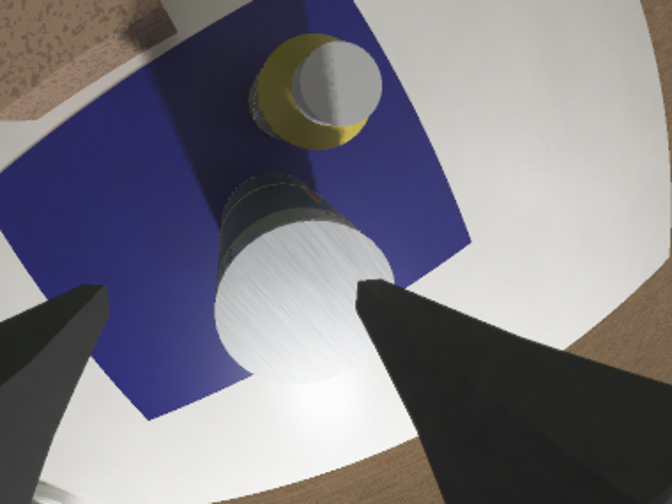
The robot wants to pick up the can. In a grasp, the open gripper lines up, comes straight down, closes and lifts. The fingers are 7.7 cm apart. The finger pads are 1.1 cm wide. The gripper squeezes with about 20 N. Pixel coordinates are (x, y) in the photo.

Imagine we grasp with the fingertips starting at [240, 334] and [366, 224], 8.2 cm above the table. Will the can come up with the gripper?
Yes.
